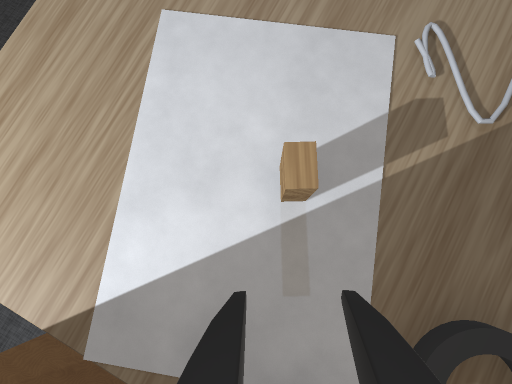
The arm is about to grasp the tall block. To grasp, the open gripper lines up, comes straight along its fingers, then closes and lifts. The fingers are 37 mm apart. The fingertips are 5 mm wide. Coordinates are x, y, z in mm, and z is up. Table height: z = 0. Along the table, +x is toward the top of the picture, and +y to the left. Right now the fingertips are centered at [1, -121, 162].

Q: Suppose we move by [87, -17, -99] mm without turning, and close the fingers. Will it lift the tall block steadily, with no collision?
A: Yes.

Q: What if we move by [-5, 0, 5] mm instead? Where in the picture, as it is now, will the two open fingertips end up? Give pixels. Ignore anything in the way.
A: [245, 311] and [345, 311]

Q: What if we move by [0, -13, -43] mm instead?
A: [275, 279] and [345, 279]
